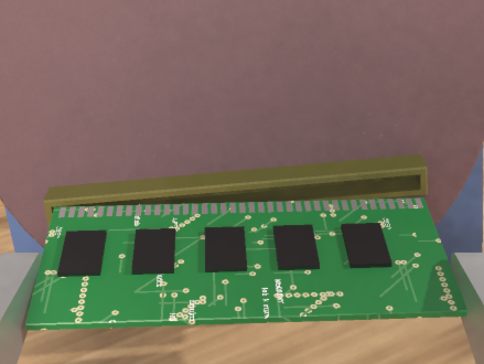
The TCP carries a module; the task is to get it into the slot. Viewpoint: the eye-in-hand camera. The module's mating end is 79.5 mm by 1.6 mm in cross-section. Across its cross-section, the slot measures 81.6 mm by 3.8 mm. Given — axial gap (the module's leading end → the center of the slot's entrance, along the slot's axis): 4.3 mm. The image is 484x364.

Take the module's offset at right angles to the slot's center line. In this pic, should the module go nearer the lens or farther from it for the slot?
Farther
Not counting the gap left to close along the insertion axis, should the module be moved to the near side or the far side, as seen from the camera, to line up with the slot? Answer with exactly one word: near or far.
far
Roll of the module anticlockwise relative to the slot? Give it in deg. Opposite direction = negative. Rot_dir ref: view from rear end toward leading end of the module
-5.6
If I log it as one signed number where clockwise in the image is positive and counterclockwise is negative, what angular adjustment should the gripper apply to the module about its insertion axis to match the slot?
-5.6°
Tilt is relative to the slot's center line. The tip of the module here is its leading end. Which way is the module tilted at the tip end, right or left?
Left
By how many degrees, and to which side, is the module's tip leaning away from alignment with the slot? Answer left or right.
3.0 degrees, left
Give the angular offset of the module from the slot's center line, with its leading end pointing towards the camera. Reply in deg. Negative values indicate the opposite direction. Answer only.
8.4
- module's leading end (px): (240, 204)
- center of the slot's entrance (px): (235, 198)
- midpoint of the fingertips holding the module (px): (246, 264)
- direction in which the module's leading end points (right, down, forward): [-0.05, -0.50, 0.86]
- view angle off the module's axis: 36.0 degrees
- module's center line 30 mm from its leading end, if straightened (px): (239, 280)
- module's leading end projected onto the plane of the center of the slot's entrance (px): (240, 195)
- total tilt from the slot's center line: 8.9 degrees
